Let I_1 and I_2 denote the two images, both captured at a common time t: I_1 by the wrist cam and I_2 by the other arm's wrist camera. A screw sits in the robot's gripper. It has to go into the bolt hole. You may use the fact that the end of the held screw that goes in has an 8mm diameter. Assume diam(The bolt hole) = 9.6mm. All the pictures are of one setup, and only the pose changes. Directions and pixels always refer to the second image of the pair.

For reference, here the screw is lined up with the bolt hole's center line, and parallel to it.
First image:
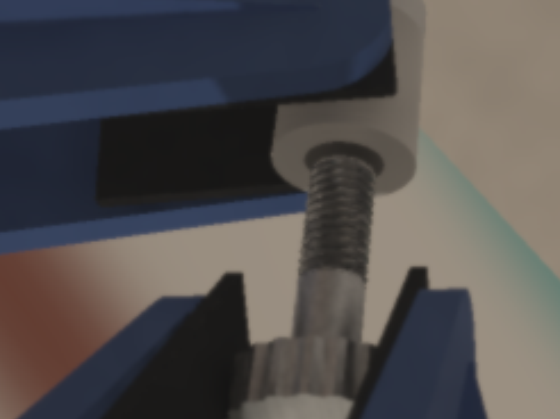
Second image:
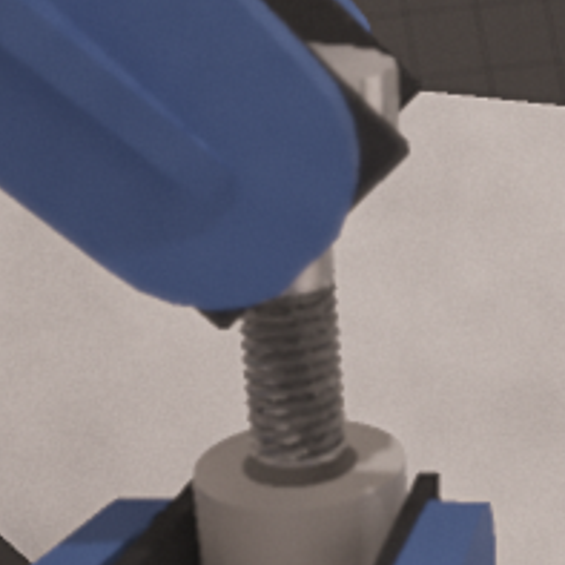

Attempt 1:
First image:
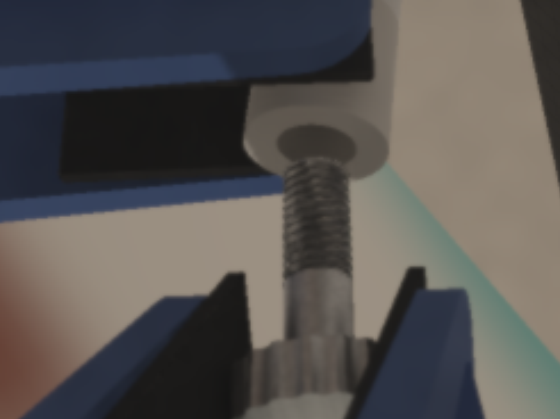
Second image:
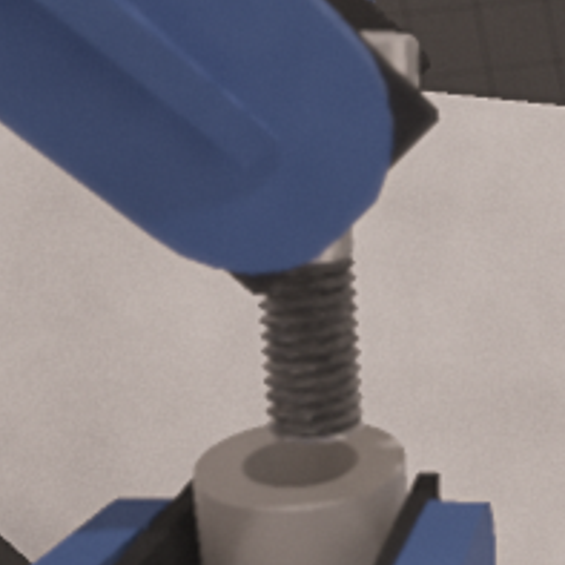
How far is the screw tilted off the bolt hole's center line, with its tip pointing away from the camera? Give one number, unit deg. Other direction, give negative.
-7
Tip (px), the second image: [316, 430]

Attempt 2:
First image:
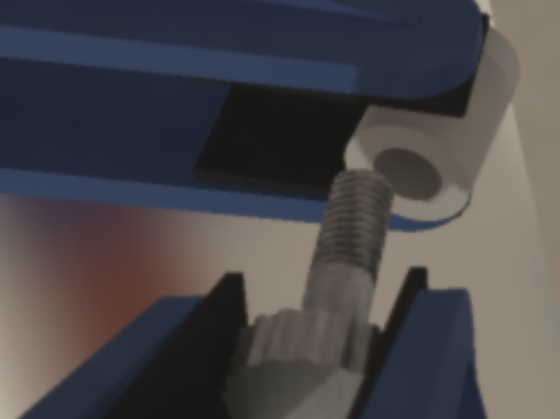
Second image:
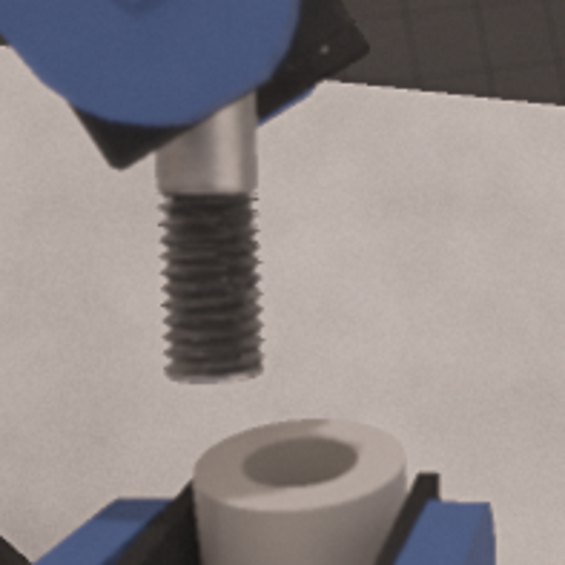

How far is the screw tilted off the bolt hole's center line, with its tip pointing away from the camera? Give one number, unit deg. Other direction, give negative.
-11
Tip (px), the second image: [215, 374]

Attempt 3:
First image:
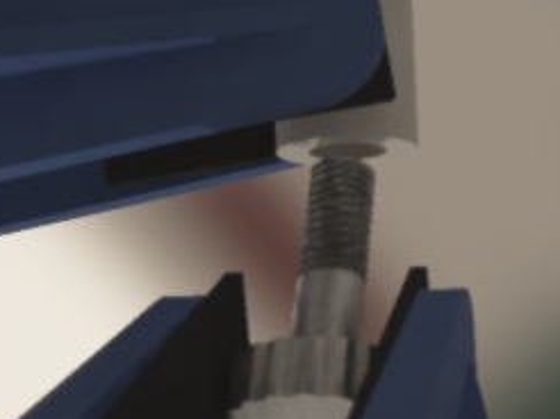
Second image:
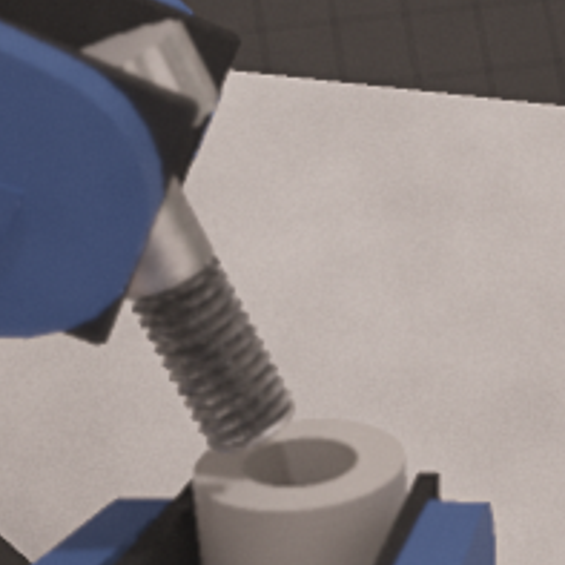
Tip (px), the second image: [254, 427]
